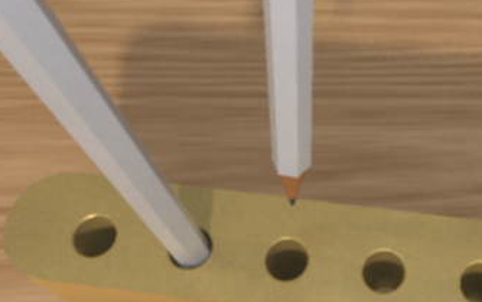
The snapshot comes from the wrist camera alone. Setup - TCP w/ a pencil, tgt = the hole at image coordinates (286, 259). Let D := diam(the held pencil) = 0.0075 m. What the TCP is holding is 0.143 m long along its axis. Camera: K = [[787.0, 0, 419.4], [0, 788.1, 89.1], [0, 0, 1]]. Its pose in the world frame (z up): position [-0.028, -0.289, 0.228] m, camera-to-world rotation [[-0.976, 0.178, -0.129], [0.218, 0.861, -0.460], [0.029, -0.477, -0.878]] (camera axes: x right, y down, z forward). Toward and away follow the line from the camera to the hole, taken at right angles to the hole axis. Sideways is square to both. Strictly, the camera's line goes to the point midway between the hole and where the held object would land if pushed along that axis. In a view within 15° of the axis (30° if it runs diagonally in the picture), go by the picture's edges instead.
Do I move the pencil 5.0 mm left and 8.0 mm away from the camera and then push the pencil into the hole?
Not yet. That move goes the wrong way. Tilt the pencil's top 8 deg left and 7 deg toward the camera, pivoting on its bottom. Shift the pencil 5.0 mm left and 8.0 mm toward the camera. Then guide it straight in.
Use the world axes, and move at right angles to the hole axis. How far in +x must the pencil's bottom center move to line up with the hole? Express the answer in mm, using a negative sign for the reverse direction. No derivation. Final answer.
+3.4
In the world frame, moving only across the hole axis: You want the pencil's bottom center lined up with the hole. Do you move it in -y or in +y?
+y
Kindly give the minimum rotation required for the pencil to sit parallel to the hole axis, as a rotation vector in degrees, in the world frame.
[-9, 7, 0]
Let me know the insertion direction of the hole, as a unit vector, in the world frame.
[0.00, 0.00, -1.00]
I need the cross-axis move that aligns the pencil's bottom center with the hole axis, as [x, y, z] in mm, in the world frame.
[3.4, 8.8, 0.0]
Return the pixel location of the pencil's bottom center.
(292, 204)
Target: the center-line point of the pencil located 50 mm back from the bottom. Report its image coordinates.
(289, 45)
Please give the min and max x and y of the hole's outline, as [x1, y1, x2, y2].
[265, 238, 308, 280]
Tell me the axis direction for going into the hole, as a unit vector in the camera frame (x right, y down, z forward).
[-0.03, 0.48, 0.88]
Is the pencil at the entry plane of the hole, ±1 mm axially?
no
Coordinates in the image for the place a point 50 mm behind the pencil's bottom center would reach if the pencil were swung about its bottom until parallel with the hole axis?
(255, 89)
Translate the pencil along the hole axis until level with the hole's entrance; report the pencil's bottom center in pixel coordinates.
(296, 217)
